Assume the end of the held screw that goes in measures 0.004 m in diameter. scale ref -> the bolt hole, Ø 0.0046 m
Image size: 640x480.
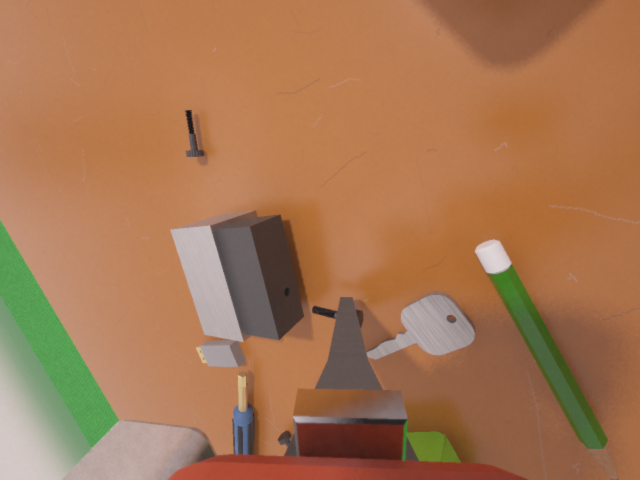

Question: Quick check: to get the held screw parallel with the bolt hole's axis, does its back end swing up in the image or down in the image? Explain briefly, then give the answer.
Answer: Tip at (313, 309)
20 mm back along its center line: (350, 318)
If it were straight, that would be at (349, 312)
The difference has a component of 6.0 px down in the image
At about 2.2 px/mm, that's 6.0 / 2.2 = 2.7 mm
Its back end leans asin(2.7 / 20) = 8° that way, so its tip points up in the image
Answer: up

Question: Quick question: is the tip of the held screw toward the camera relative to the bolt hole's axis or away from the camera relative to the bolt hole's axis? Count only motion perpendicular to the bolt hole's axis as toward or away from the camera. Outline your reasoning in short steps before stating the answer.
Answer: Tip at (313, 309), bolt hole at (287, 292)
Gap along the axis ≈ 13.5 mm
Pushed straight in, it lands at (292, 307)
Its miss has a component of 6.3 px away from the camera
Scale that way ≈ 1.17 px/mm
Offset = 6.3 / 1.17 = 5.4 mm
Answer: away

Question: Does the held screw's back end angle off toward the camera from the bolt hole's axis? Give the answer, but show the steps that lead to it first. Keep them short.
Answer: If it were straight, the held screw would be seen about 57° from end-on
It's seen about 63° from end-on
Its back end leans 63 - 57 = 6° away from the camera, so its tip points toward the camera
Answer: no

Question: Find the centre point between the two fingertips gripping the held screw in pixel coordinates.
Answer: (346, 311)

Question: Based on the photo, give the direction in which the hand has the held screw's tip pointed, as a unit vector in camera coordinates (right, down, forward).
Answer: [-0.88, -0.11, 0.47]

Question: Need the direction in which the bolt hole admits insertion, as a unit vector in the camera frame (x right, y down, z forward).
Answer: [-0.85, 0.04, 0.53]

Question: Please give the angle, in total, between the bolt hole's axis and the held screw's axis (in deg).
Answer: 10°

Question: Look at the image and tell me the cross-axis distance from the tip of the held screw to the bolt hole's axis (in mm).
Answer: 9.2 mm
